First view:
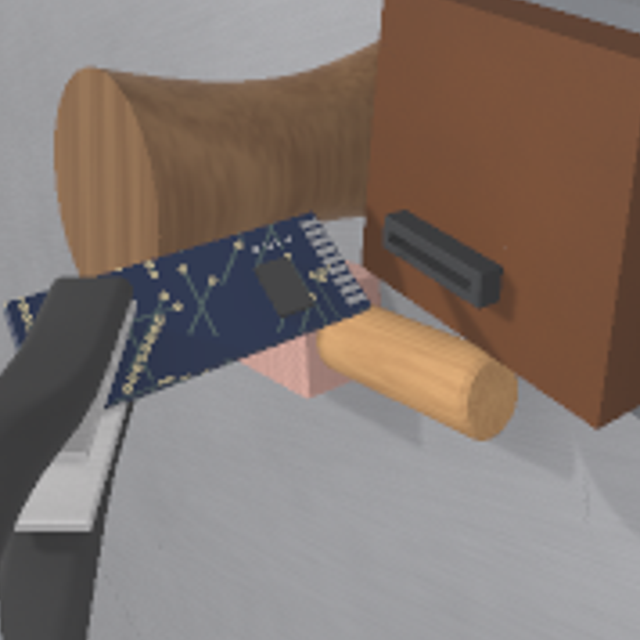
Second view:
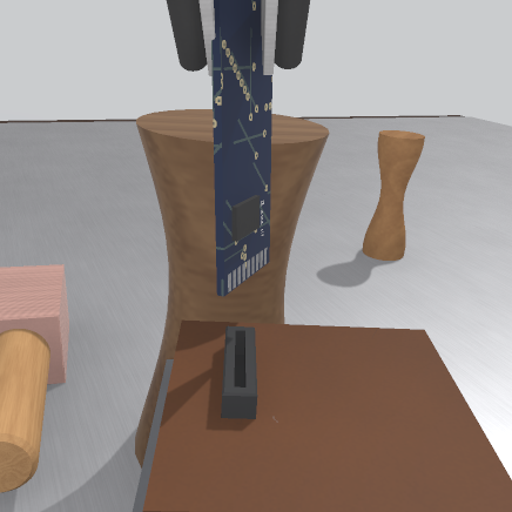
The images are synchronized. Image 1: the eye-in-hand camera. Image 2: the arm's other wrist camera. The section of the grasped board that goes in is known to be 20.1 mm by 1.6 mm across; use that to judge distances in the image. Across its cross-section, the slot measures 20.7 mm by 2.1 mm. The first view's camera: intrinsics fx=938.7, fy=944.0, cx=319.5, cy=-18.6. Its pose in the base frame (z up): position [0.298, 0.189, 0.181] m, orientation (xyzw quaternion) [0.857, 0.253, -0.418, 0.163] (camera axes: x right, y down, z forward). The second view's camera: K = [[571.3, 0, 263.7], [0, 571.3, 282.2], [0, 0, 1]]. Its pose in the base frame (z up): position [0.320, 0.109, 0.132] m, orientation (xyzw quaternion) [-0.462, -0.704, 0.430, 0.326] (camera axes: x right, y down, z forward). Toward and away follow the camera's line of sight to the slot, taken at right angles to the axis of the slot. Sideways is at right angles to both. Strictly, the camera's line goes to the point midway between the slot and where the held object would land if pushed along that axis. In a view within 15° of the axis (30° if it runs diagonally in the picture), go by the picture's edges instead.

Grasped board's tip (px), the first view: (340, 259)
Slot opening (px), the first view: (427, 260)
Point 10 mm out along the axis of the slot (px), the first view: (384, 274)
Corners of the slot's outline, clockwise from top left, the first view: (389, 230), (470, 281), (469, 292), (388, 241)
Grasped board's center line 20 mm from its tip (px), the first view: (240, 292)
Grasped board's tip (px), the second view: (245, 278)
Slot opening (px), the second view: (240, 356)
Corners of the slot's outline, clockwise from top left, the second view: (235, 330), (245, 330), (245, 387), (234, 387)
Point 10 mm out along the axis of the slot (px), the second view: (242, 311)
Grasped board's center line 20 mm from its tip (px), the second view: (244, 178)
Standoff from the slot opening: 13.6 mm
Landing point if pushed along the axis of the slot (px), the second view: (242, 337)
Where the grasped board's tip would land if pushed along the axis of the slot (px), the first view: (399, 240)

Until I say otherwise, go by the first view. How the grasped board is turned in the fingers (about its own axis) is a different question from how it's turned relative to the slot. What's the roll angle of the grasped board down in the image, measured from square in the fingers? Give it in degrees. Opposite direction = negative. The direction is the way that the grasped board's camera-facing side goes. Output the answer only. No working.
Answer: 27

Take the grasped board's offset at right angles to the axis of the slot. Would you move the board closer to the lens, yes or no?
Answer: Yes

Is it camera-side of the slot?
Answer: No.

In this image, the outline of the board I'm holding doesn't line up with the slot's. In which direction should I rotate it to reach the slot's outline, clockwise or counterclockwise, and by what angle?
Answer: Counterclockwise, 27°.

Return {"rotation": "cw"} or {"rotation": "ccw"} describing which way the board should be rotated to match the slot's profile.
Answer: {"rotation": "ccw"}

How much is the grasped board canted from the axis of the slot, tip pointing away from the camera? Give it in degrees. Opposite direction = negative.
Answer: -3

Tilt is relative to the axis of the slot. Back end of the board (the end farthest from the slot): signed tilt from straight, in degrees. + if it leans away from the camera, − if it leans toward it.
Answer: 3°

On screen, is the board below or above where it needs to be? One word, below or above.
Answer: above

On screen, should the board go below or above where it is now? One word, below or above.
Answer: below
